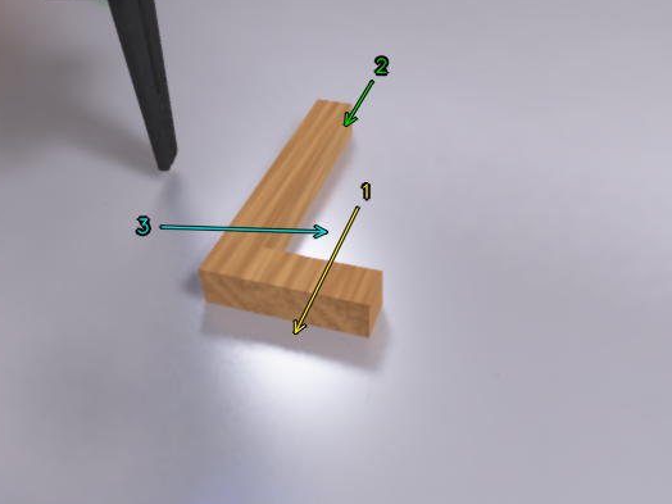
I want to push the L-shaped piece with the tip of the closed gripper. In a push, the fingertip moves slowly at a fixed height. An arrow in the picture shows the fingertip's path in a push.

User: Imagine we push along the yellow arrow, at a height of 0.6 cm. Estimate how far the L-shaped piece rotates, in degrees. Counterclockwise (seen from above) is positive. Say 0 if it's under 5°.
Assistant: -14
